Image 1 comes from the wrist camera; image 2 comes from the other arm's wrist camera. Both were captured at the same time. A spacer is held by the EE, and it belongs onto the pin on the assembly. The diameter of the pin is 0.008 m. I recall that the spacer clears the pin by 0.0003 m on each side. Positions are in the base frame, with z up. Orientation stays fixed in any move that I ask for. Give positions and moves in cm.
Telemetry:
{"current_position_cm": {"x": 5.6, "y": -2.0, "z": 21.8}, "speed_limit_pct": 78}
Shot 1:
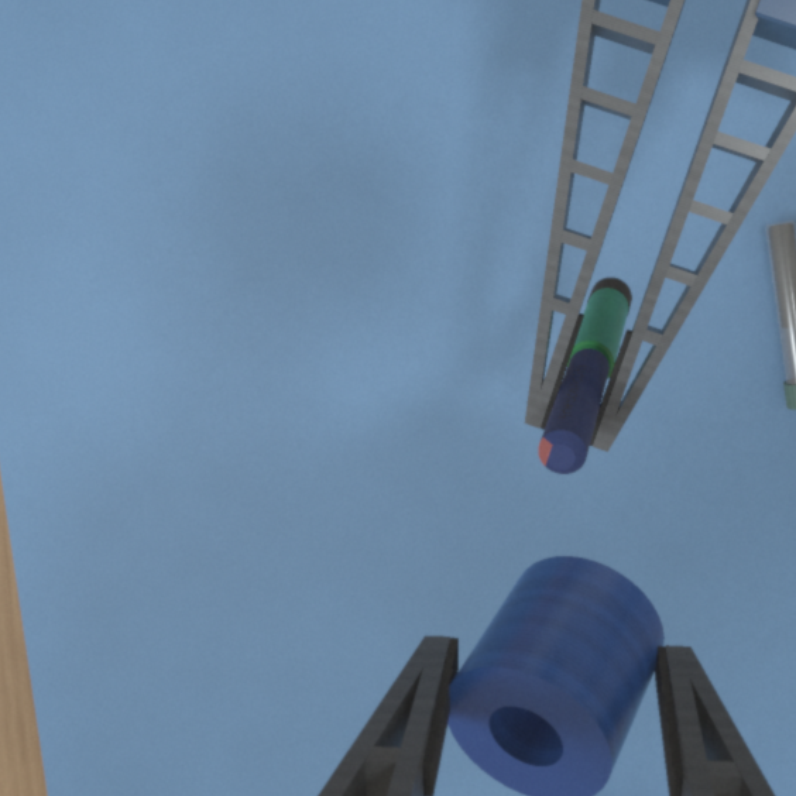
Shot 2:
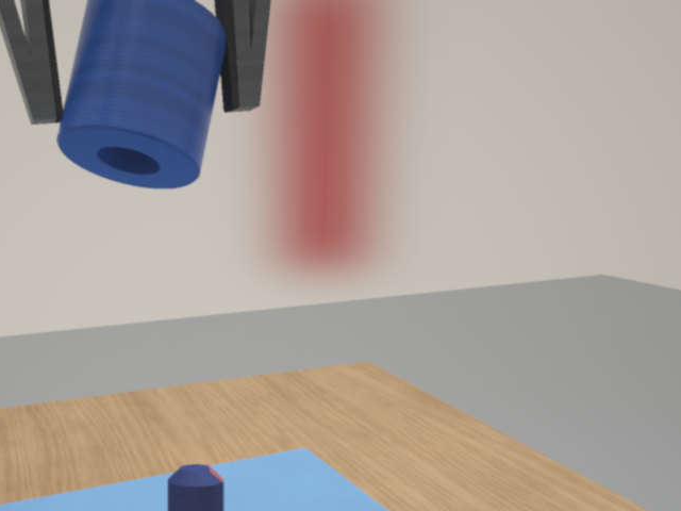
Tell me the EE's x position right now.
5.6 cm
